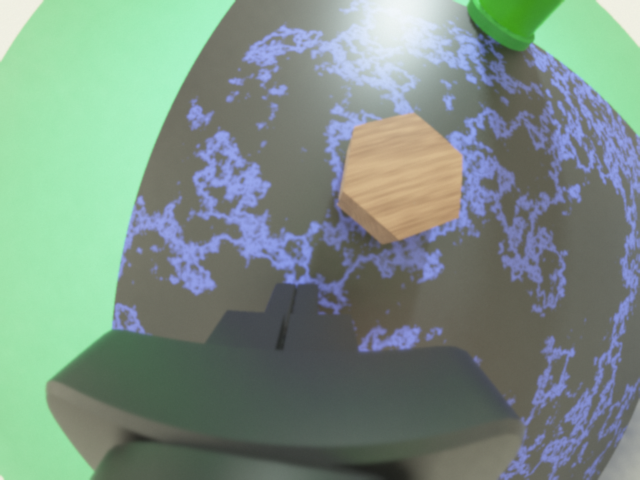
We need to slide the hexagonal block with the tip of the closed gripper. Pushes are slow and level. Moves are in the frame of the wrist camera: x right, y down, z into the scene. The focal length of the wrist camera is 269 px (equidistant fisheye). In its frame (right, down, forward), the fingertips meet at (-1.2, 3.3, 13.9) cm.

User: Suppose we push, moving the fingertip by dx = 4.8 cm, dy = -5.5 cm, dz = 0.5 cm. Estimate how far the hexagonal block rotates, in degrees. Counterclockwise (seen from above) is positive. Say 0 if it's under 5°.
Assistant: 0

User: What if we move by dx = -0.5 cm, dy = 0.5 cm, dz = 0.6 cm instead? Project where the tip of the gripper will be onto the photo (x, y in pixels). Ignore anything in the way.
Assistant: (288, 308)

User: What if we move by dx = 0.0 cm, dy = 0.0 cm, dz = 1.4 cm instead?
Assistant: (299, 296)
